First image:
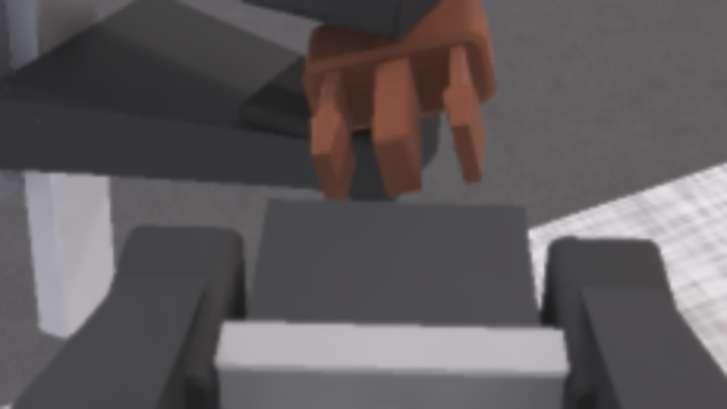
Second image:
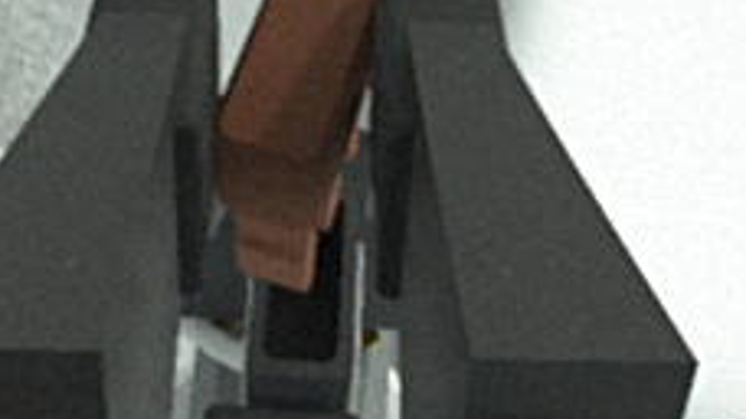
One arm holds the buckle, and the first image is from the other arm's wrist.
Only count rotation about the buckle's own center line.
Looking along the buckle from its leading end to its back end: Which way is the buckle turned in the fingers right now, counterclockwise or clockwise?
counterclockwise

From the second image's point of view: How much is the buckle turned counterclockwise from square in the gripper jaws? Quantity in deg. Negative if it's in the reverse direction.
-17

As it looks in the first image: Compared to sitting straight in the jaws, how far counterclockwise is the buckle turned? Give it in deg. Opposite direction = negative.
17
